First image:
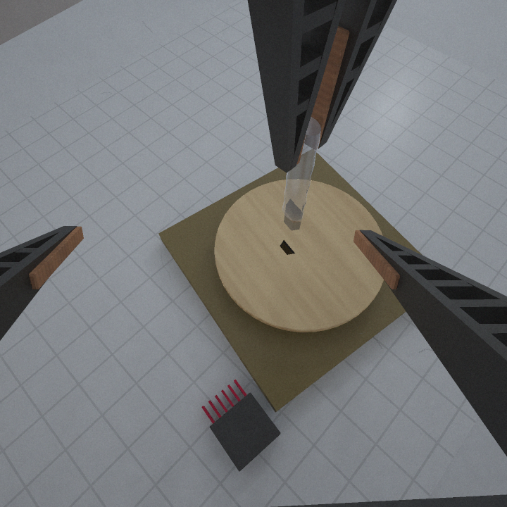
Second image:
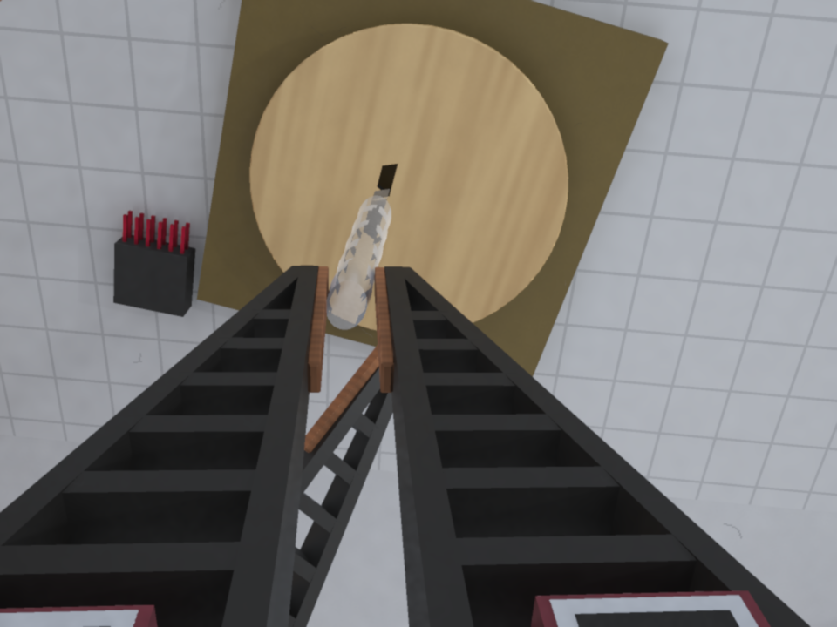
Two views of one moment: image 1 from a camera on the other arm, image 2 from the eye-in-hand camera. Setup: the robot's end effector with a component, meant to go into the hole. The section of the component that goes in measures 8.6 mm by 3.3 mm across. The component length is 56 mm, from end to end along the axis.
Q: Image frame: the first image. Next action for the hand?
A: It's lined up and straight, so guide it straight in.
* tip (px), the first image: (290, 224)
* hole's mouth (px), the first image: (286, 248)
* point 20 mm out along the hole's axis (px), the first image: (290, 227)
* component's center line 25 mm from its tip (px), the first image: (296, 189)
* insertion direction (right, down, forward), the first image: [0.00, 0.47, 0.89]
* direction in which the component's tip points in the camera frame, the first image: [0.00, 0.47, 0.88]
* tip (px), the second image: (378, 203)
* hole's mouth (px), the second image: (386, 178)
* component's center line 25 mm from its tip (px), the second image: (367, 240)
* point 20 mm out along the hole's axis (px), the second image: (379, 201)
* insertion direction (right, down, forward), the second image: [0.06, -0.45, 0.89]
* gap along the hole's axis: 21.6 mm
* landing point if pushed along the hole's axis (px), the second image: (387, 177)
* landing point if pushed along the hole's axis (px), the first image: (286, 248)
